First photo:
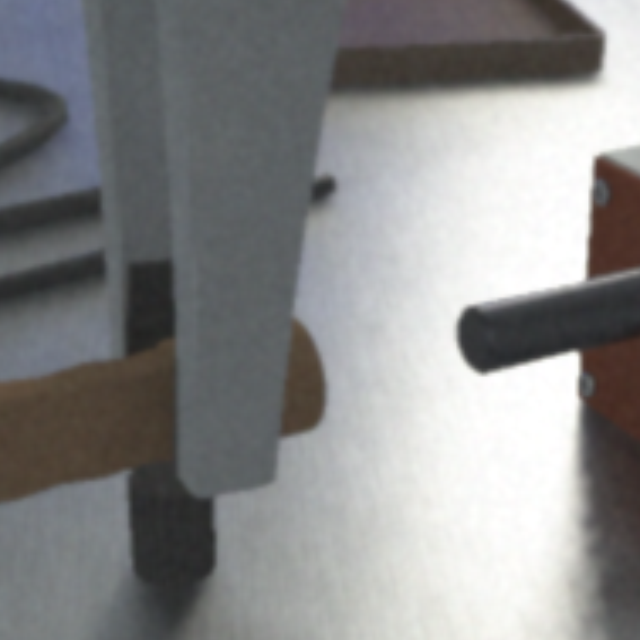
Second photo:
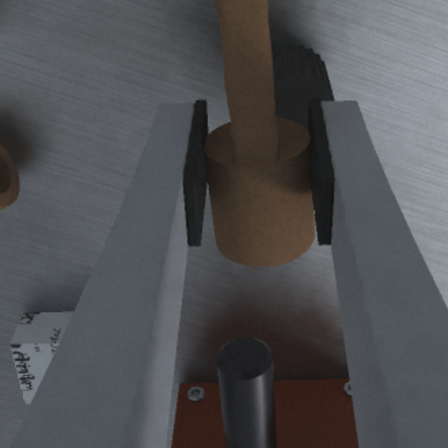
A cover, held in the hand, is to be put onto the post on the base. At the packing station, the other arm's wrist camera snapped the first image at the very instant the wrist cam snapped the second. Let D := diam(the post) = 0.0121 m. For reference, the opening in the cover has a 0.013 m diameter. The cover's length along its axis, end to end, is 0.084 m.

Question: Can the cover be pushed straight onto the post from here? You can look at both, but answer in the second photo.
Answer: No. Shift the cover 5.8 mm to the left and 1.2 mm nearer to the camera. Then slide it straight on.
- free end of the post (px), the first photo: [471, 341]
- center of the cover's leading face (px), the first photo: [298, 372]
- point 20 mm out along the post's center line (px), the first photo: [365, 366]
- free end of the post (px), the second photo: [244, 354]
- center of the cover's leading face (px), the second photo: [265, 236]
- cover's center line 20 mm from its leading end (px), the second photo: [256, 146]
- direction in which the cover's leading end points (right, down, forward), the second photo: [0.09, 0.89, 0.45]
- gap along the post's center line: 29.3 mm
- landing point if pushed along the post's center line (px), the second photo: [271, 348]
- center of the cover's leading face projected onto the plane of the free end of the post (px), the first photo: [452, 336]
